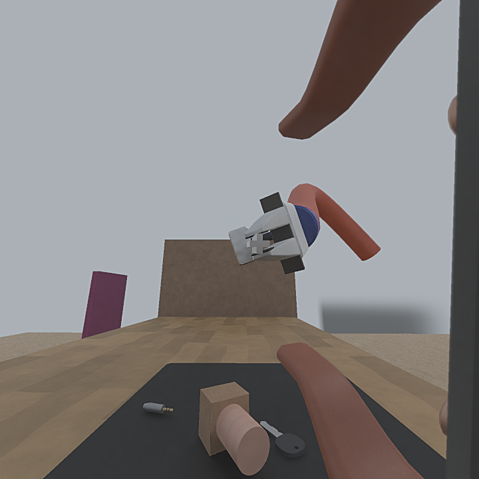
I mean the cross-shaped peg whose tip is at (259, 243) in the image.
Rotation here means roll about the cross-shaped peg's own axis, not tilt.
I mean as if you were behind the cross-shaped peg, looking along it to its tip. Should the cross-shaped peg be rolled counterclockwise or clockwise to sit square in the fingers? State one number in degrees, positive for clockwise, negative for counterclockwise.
19

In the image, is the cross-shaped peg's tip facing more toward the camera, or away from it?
Toward
